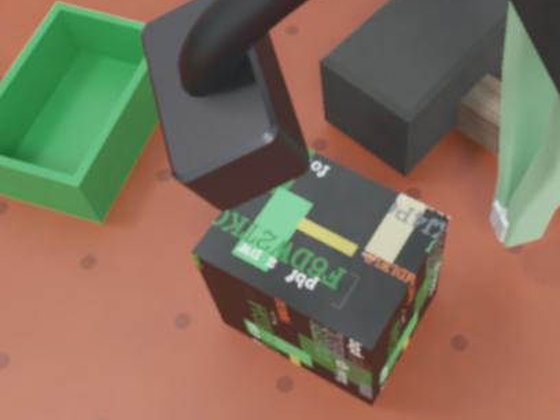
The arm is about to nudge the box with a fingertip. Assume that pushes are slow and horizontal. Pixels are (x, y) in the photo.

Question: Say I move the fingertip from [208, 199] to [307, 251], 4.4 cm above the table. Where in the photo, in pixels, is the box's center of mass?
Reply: [327, 274]

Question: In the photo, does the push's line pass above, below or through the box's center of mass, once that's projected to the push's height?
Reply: Through it

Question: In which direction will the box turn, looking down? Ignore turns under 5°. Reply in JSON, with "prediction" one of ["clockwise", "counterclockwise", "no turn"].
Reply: {"prediction": "no turn"}
